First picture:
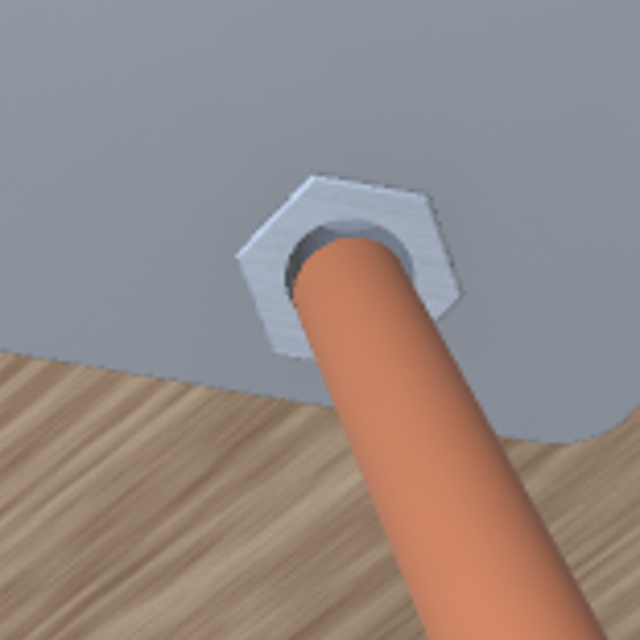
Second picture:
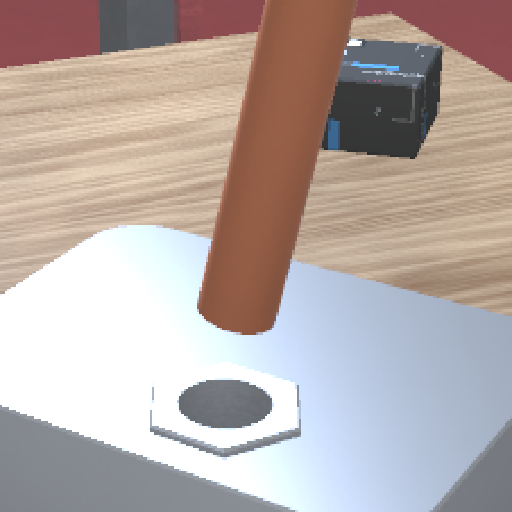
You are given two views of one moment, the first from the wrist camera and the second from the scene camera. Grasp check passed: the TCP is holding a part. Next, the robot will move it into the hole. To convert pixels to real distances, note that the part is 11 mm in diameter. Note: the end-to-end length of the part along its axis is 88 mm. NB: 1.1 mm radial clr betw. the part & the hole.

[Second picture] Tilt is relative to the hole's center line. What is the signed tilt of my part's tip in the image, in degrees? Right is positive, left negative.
-11°

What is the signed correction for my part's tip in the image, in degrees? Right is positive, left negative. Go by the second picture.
11°

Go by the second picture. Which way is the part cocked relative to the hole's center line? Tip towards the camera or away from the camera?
Away

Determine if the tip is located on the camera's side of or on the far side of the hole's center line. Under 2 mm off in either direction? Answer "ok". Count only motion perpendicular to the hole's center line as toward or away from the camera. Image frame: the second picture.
Far side

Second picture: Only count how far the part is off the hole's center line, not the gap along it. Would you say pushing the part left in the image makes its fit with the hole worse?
No

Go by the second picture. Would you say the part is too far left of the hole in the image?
No
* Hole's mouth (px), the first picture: x=349, y=278
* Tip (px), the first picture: x=350, y=290
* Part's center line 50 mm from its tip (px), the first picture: x=494, y=594
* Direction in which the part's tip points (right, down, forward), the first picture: [-0.23, -0.27, 0.94]
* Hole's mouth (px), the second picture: x=224, y=403
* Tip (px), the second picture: x=236, y=312
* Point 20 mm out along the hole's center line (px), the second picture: x=225, y=274
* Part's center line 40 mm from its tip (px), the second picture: x=301, y=42
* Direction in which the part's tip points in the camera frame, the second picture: [-0.14, 0.86, 0.49]
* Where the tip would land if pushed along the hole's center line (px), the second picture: x=235, y=387
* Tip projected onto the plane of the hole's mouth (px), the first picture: x=349, y=236

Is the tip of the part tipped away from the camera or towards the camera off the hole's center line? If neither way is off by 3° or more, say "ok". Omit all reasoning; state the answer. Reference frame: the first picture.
ok
